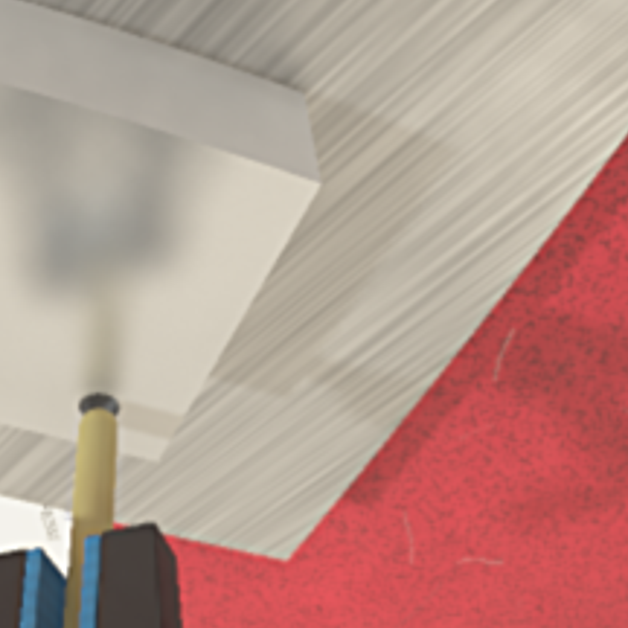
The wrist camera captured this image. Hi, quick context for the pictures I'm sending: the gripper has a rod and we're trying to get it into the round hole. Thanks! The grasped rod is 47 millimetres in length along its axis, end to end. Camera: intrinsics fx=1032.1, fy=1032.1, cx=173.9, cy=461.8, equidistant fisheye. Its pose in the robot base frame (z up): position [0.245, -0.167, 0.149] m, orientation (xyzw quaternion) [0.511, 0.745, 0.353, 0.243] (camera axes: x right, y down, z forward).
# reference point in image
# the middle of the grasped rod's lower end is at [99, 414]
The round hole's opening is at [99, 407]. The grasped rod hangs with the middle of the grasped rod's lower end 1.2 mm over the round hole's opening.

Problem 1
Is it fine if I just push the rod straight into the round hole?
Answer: Yes. It's lined up and straight, so slide it straight in.

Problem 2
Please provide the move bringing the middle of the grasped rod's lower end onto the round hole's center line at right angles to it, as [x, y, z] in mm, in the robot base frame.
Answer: [-0.1, -0.1, 0.0]

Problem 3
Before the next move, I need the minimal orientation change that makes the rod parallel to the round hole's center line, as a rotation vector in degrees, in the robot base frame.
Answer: [0, 0, 0]

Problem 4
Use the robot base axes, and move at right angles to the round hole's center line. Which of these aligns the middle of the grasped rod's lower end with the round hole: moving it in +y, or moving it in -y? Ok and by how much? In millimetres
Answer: 0.1 mm -y

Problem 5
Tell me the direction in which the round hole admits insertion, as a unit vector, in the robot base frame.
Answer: [0.00, 0.00, -1.00]
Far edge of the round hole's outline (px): [98, 421]
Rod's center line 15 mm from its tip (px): [94, 493]
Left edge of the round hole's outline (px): [78, 406]
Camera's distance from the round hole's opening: 15.6 cm
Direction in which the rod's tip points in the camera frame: [0.00, -0.78, 0.63]
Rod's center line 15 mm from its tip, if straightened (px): [94, 493]
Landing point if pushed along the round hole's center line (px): [99, 408]
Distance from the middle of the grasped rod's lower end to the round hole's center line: 0.2 mm
